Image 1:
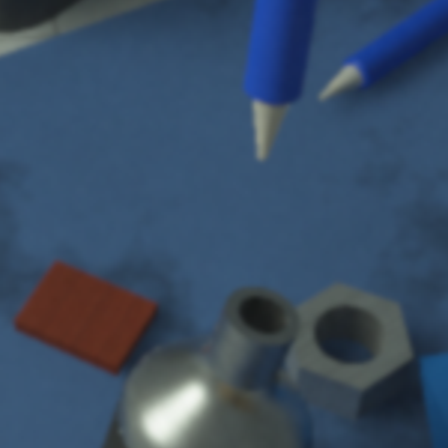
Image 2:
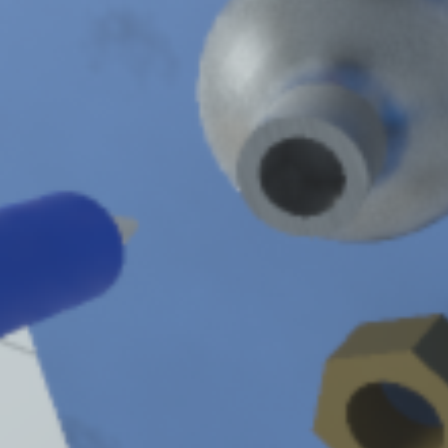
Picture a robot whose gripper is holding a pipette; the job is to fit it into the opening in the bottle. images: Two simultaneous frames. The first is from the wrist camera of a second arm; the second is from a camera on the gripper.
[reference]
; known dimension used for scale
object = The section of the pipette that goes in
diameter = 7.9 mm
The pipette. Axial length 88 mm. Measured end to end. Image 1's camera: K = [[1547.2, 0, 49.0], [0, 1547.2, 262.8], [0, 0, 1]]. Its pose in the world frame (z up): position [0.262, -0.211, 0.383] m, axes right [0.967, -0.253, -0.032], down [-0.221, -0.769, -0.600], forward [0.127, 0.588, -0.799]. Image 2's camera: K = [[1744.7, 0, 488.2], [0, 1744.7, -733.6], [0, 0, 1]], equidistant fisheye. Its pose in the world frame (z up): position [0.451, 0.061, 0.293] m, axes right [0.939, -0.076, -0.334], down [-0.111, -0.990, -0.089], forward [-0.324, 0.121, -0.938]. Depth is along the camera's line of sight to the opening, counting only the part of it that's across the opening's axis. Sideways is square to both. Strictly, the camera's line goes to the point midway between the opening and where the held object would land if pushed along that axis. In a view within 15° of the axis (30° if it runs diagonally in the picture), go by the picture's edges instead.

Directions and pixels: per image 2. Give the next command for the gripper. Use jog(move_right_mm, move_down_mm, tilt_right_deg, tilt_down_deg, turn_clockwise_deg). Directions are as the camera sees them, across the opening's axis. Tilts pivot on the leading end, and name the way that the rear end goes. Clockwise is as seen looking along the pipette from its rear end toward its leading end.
jog(10.5, 7.3, 6, 11, 0)
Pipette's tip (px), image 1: (262, 157)
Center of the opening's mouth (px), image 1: (262, 315)
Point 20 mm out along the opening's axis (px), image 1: (289, 252)
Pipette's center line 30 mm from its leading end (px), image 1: (283, 26)
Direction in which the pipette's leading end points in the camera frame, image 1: [-0.05, 0.81, 0.59]
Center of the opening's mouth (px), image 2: (301, 177)
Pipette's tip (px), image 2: (131, 224)
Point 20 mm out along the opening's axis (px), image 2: (268, 229)
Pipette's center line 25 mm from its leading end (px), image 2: (32, 260)
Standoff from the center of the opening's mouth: 41 mm
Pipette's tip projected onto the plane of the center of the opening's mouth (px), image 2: (221, 120)
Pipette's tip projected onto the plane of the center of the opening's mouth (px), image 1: (210, 291)
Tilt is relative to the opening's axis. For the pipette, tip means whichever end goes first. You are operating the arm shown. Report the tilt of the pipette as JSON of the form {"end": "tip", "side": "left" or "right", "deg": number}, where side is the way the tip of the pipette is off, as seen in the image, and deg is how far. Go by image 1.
{"end": "tip", "side": "right", "deg": 11}
